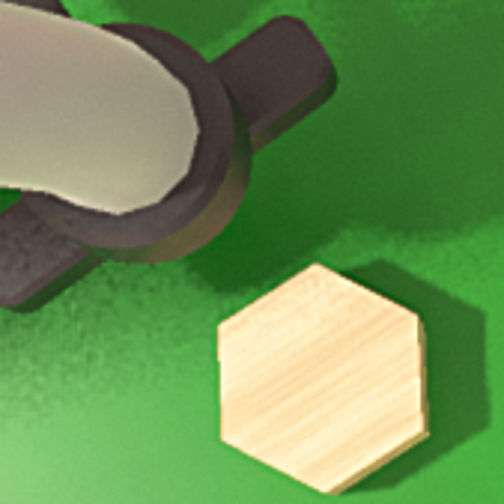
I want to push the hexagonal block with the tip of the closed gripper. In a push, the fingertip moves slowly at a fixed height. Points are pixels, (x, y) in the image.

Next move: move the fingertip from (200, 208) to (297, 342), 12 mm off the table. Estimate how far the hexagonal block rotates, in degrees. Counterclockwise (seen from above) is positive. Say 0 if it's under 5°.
0
